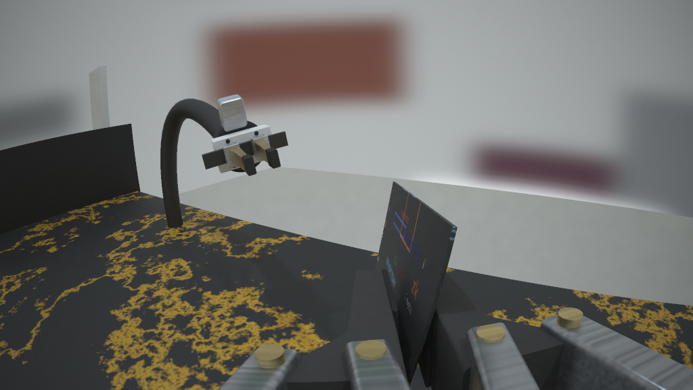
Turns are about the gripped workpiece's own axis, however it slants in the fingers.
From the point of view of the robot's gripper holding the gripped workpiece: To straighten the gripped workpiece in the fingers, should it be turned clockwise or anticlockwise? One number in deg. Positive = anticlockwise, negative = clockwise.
+15
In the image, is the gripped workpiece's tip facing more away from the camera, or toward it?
away
